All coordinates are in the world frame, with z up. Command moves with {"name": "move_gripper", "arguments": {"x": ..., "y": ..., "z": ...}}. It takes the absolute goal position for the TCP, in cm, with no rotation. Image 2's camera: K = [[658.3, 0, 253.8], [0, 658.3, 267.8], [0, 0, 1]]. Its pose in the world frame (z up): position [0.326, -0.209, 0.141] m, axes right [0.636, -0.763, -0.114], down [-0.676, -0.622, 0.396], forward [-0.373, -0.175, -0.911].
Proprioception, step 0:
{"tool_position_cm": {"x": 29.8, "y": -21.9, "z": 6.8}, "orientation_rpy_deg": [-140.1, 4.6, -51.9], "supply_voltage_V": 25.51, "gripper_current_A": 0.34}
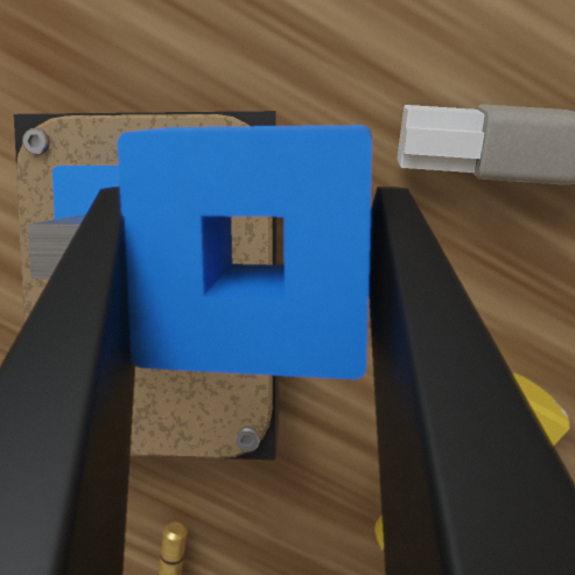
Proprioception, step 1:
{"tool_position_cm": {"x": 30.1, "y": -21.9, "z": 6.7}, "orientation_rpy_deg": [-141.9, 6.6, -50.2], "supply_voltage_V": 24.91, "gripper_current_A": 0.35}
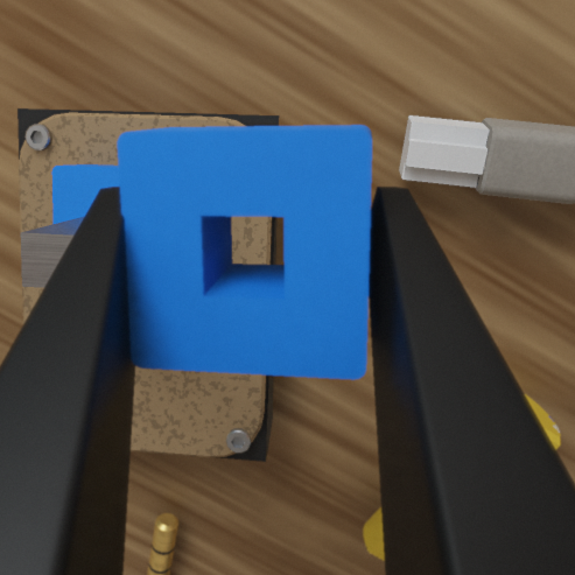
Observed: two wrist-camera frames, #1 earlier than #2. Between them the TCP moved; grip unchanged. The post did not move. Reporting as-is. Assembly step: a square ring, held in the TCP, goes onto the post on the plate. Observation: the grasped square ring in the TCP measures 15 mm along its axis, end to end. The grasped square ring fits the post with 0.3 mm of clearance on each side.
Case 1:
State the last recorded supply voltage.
24.91 V
